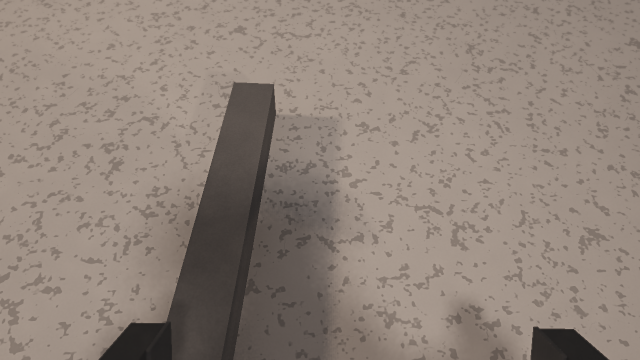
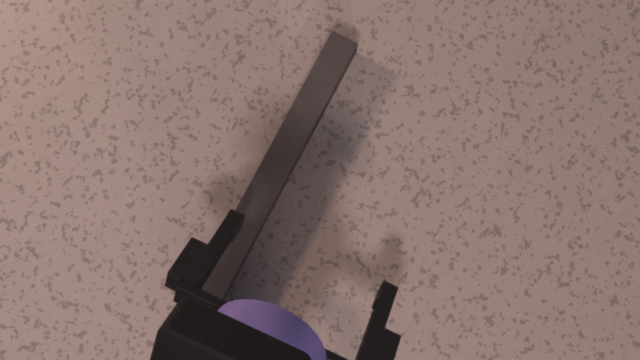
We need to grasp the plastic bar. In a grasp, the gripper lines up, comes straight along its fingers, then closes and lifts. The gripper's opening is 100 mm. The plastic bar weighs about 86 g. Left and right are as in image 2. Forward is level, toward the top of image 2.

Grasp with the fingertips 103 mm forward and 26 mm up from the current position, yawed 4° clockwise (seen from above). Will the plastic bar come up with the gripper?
No
